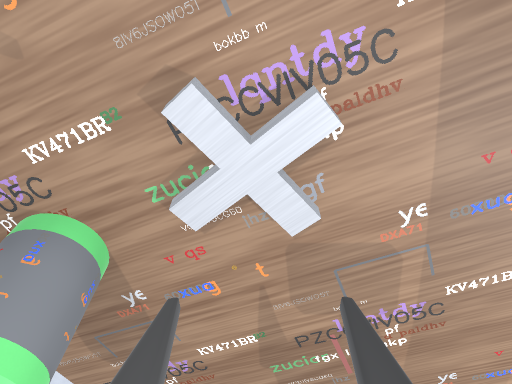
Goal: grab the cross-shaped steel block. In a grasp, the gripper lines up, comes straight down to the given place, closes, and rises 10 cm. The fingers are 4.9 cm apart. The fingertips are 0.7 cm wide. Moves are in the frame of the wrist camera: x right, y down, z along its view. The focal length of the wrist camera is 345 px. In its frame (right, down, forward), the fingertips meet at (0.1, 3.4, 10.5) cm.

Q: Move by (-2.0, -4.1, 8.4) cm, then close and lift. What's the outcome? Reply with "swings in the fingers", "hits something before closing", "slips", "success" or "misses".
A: hits something before closing
